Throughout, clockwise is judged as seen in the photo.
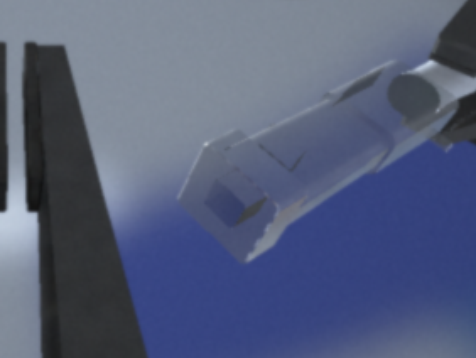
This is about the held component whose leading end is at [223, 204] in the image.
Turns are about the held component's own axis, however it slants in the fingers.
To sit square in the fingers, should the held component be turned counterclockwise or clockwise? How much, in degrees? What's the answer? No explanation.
11° counterclockwise

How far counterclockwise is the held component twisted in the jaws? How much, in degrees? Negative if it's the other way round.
-11
